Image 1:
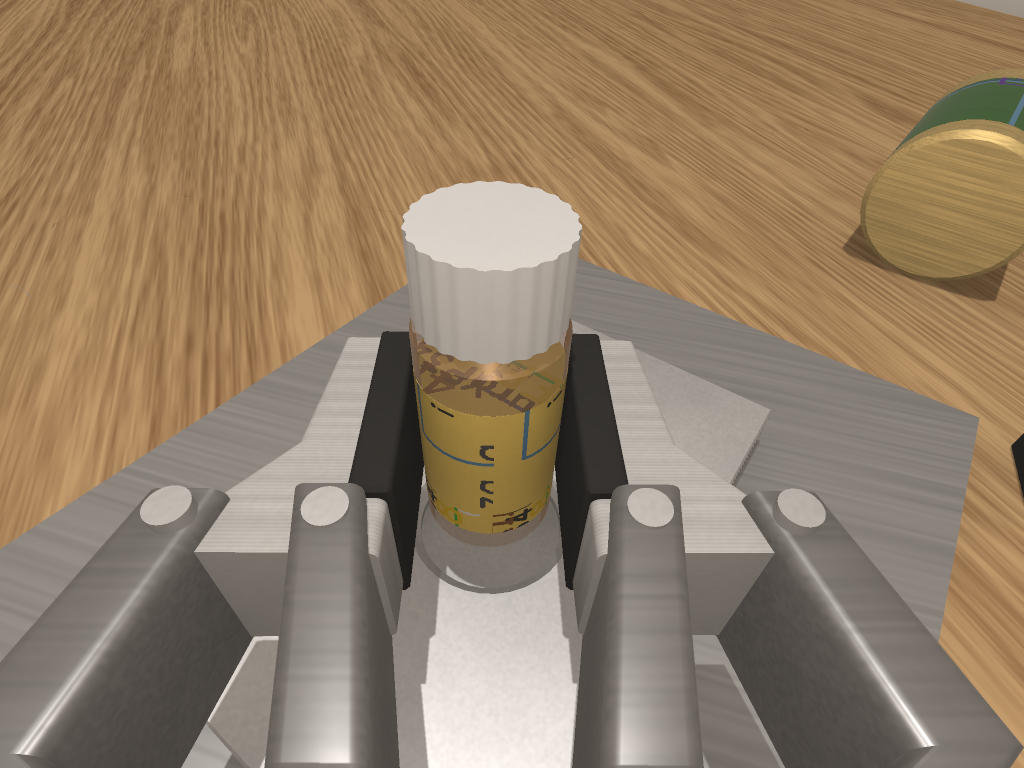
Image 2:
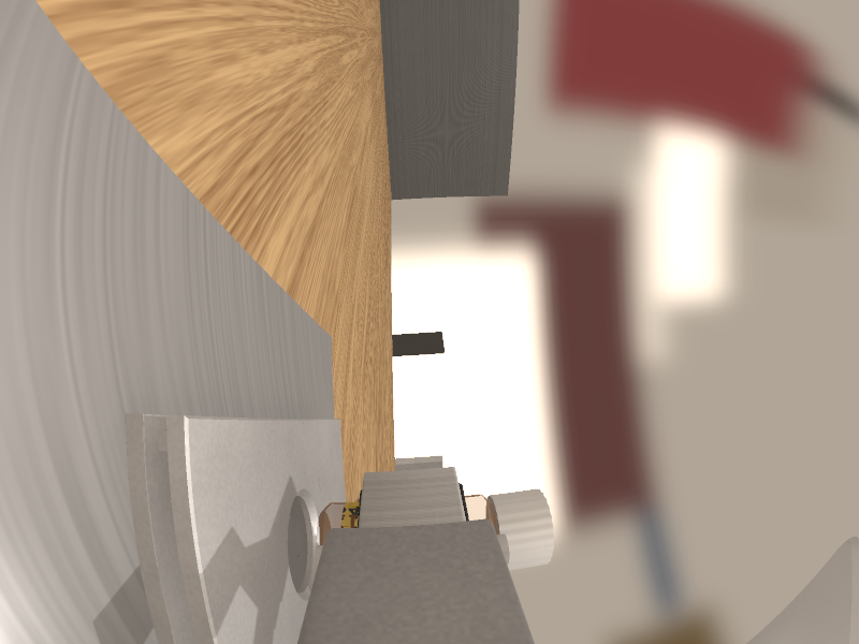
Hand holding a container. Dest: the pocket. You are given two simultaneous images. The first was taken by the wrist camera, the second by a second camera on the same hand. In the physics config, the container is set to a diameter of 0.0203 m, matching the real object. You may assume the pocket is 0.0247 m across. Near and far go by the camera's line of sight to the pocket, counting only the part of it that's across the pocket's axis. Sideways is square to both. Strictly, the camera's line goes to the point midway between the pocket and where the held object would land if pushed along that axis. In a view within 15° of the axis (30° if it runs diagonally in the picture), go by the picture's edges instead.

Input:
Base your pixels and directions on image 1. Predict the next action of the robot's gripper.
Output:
It's lined up and straight, so push it straight in.
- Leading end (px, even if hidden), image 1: (489, 499)
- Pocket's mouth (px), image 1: (491, 516)
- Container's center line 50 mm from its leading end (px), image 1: (492, 237)
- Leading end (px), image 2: (324, 543)
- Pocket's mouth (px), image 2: (306, 544)
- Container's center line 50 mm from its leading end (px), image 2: (533, 527)
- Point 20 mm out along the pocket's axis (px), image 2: (388, 544)
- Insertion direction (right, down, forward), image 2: [-1.00, 0.06, -0.04]
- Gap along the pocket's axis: 0.0047 m
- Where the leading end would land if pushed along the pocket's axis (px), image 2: (306, 542)
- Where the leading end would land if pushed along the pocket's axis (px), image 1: (489, 514)
